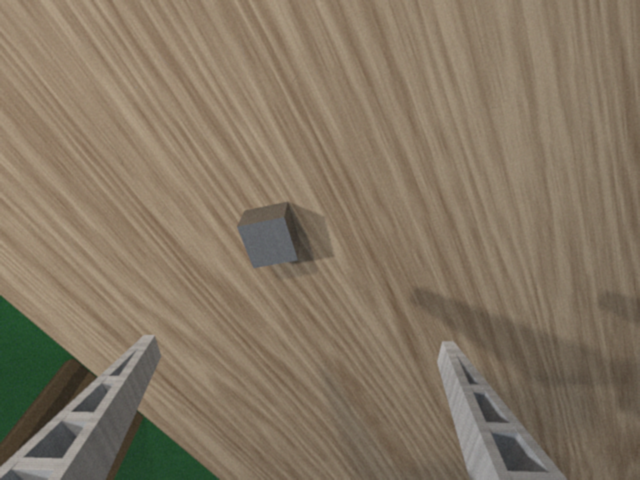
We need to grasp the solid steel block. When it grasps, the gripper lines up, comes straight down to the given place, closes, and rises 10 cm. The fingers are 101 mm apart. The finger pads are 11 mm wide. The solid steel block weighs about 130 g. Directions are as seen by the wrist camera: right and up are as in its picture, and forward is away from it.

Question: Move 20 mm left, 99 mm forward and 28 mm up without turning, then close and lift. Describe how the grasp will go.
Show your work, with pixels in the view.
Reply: Open fingertips: [197, 256] and [356, 258]
Their height above the table: 8 mm
Way in: clear.
The fingers overlap it by 13 mm from their tips.
They meet a corner or a slope.
That's too steep for friction to hold.
Answer: It slips out as the fingers close.

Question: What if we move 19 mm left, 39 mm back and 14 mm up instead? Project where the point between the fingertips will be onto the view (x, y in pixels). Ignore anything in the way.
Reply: [210, 339]

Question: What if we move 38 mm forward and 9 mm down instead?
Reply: [302, 343]

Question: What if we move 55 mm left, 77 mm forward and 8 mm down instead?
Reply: [210, 322]

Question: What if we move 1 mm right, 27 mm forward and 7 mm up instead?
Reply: [305, 313]
